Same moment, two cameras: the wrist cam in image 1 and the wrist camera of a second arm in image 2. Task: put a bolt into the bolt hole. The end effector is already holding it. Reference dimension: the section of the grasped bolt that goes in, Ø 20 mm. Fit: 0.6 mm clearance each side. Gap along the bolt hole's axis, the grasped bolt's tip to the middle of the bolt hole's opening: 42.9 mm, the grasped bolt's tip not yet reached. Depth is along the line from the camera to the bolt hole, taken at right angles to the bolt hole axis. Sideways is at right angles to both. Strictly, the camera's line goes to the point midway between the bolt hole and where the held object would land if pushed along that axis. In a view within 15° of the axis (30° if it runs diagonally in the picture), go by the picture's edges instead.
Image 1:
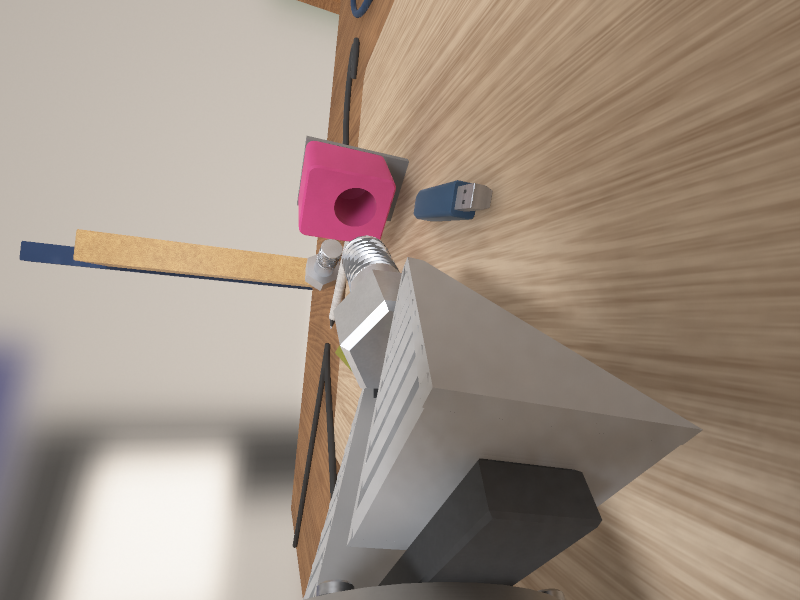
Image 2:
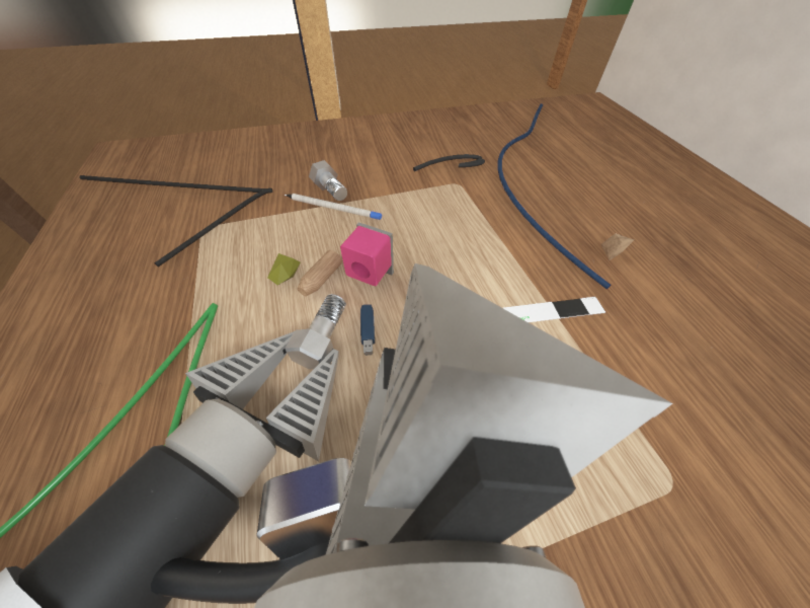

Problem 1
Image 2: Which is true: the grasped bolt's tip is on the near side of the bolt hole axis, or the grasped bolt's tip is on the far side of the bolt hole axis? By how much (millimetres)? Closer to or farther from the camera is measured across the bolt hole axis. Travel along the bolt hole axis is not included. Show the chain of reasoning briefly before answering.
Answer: Image 2: tip at (336, 300), bolt hole at (360, 270)
Image 1: tip at (364, 256), bolt hole at (355, 207)
Let g be the gap along the axis, d the offset away from image 2's camera, and s the offset to the right in image 2
s ≈ -0.4 mm
In image 2 it looks 35.2 mm out along the axis: 0.83 g + 0.56 d = 35.2
In image 1 it looks -0.8 mm across the axis (right is positive): 0.58 d + 0.81 s = -0.8
Solving: g = 43.0 mm, d = -0.8 mm
So: near side, 0.8 mm

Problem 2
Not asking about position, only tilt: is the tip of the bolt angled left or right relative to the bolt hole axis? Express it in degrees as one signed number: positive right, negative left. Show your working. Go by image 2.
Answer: Tip at (336, 300)
50 mm back along its center line: (311, 346)
If it were straight, that would be at (303, 343)
The difference has a component of 8.8 px right
At about 1.23 px/mm, that's 8.8 / 1.23 = 7.2 mm
Its rear end leans asin(7.2 / 50) = 8° that way, so its tip points left
So: -8

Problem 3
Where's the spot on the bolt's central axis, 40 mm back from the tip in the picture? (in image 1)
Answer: (385, 308)

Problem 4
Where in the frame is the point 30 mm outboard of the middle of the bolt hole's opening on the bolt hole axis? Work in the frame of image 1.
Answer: (363, 240)

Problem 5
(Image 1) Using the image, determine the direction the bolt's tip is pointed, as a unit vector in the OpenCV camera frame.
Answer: [-0.25, -0.52, 0.82]

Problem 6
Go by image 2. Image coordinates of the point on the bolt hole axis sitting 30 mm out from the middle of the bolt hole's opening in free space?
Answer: (344, 291)

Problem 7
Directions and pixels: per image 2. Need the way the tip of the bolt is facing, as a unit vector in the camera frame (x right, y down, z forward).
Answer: [0.28, -0.76, 0.58]

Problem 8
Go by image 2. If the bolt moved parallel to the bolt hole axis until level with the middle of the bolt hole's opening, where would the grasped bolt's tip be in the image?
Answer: (360, 269)

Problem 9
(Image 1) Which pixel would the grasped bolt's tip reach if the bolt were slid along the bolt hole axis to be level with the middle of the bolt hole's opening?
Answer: (353, 207)

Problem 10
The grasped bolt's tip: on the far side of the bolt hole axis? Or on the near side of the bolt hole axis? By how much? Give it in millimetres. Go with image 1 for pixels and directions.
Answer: near side, 0.4 mm

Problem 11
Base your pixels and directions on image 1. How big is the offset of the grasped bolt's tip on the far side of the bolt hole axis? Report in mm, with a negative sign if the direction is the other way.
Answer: -0.4

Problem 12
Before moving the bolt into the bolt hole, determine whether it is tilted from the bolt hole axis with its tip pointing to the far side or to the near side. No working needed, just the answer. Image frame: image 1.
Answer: far side

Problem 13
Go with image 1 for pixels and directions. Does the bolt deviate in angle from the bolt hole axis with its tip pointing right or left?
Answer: left
